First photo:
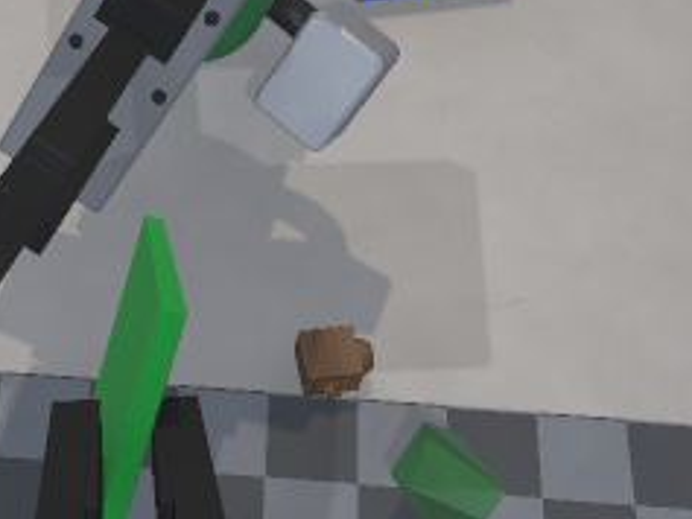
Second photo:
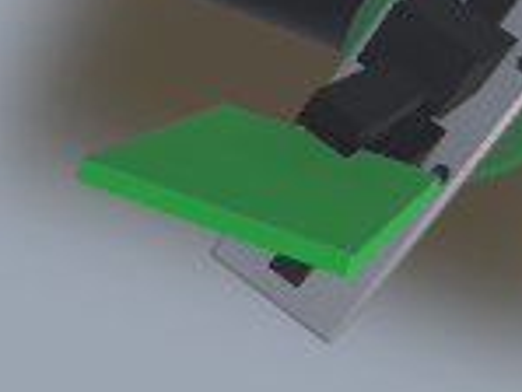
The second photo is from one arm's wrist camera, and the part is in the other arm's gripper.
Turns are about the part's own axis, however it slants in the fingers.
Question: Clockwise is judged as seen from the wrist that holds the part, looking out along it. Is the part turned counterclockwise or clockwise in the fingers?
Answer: Clockwise

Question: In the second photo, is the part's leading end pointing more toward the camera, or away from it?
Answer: Toward
